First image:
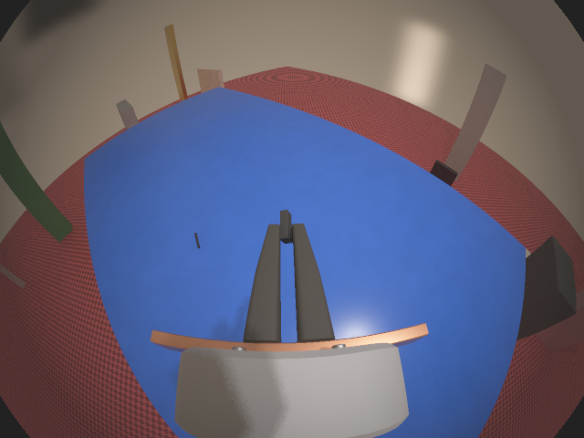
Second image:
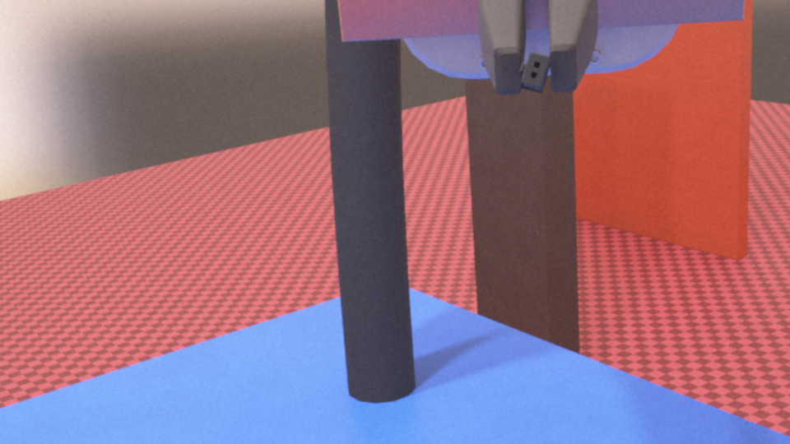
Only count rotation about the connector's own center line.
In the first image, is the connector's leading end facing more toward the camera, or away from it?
away
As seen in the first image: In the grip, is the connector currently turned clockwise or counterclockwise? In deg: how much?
19 degrees counterclockwise
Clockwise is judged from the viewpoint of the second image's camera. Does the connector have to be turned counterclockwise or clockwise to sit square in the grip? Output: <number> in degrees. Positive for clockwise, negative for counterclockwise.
-19
